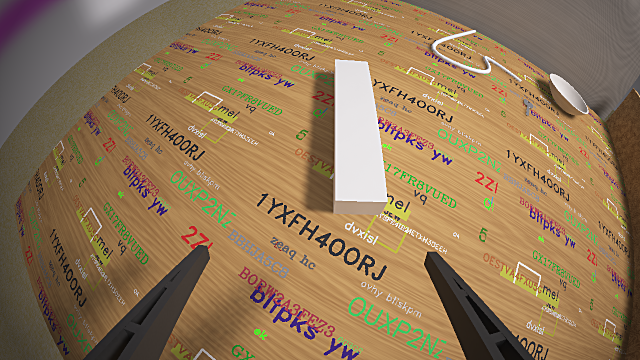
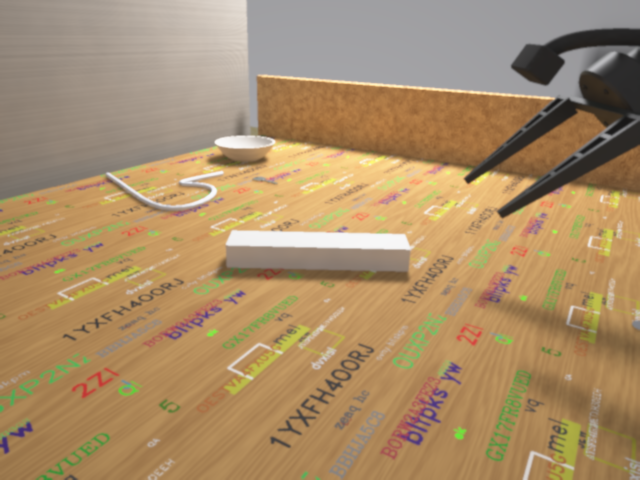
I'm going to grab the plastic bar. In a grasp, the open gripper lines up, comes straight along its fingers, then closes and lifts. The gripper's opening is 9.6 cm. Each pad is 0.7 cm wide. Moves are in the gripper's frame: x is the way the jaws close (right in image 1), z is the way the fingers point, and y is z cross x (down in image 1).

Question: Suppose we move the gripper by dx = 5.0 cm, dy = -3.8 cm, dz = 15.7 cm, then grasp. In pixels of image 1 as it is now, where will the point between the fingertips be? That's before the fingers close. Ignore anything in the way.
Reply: (372, 125)

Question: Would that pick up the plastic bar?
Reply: Yes

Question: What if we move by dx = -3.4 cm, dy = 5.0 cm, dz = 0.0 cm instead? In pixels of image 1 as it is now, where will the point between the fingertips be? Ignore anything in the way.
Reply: (253, 325)

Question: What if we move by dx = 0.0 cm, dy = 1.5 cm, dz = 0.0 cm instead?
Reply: (316, 285)

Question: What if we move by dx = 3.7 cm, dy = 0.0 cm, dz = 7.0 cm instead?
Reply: (373, 196)

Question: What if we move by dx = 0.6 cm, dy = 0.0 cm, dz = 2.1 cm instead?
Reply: (329, 234)

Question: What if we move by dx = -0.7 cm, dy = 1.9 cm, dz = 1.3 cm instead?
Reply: (302, 273)

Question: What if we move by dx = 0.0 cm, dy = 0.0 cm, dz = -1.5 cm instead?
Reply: (315, 284)

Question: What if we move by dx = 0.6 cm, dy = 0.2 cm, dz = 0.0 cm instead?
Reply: (330, 263)

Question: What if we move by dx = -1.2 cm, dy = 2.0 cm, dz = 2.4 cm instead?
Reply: (294, 261)
